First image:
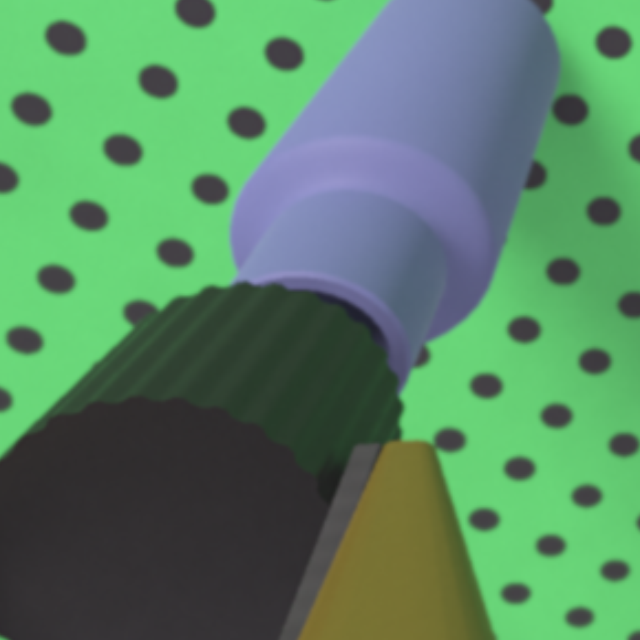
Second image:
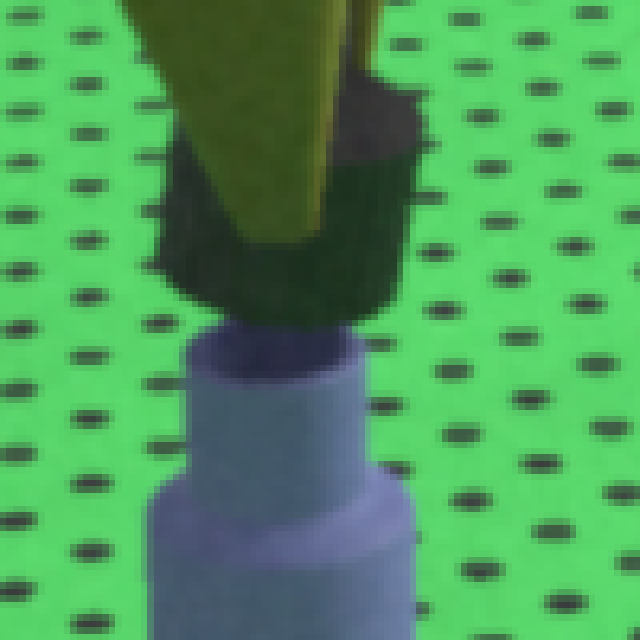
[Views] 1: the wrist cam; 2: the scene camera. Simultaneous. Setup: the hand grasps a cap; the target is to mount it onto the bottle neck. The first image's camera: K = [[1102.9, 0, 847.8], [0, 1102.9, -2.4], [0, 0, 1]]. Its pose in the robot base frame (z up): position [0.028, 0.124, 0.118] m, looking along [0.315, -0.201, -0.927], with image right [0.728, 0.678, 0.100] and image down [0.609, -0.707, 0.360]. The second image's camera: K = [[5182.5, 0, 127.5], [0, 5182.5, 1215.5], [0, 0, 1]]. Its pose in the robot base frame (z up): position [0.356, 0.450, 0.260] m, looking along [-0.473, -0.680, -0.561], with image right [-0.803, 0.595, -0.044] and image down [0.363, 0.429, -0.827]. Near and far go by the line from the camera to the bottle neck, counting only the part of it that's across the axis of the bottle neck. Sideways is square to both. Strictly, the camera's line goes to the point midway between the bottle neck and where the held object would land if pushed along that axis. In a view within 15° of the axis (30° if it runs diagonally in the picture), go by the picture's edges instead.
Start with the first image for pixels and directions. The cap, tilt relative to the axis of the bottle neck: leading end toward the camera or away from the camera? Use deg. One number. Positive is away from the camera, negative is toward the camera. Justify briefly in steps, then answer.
If it were straight, the cap would be seen about 45° from end-on
It's seen about 36° from end-on
Its tail end leans 45 - 36 = 9° toward the camera, so its leading end points away from the camera
So: 9
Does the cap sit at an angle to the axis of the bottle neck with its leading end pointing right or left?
right
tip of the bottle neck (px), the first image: (306,357)
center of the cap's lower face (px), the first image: (255,414)
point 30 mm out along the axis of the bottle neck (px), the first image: (165,620)
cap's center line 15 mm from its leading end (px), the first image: (180,518)
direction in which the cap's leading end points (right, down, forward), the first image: [-0.12, -0.20, 0.97]
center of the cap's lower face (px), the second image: (276,271)
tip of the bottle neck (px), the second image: (273,348)
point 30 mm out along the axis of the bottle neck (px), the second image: (265,84)
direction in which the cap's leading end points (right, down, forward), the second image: [-0.12, 0.79, 0.60]
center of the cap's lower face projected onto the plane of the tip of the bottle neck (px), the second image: (278,341)
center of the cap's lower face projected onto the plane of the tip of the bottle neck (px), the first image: (287,356)
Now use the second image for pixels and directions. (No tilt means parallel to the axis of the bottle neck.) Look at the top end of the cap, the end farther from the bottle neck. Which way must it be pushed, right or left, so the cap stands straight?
Left
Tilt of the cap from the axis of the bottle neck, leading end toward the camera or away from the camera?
away
